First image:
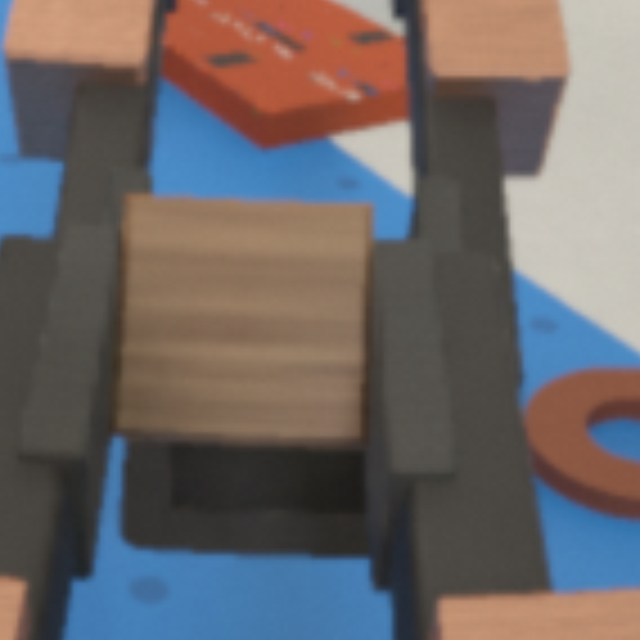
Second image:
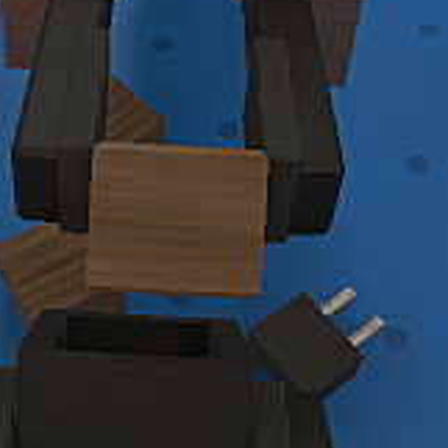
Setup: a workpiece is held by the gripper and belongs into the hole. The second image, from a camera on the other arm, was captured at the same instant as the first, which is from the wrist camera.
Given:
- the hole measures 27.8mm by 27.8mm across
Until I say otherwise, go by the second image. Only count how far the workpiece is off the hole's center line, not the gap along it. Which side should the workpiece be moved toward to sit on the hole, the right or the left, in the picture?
left
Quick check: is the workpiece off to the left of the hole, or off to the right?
It's off to the right.
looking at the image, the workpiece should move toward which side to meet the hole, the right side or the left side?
the left side
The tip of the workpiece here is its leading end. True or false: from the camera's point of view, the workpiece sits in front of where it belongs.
True
